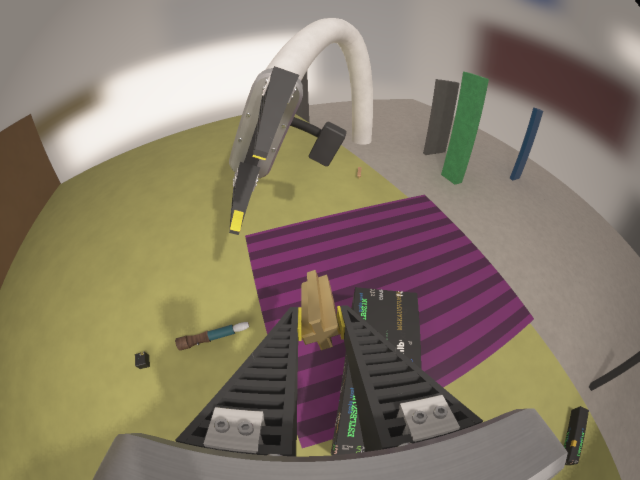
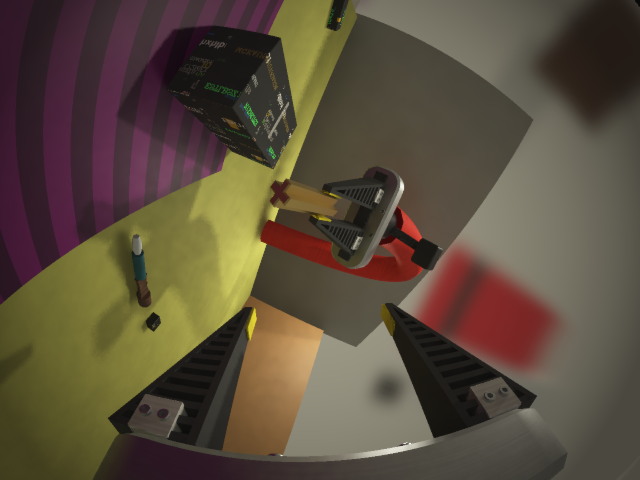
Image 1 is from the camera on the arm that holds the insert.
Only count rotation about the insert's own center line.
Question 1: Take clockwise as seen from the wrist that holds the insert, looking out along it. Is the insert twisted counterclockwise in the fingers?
yes
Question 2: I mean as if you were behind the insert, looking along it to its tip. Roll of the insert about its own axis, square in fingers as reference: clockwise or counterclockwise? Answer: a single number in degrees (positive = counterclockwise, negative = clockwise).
19
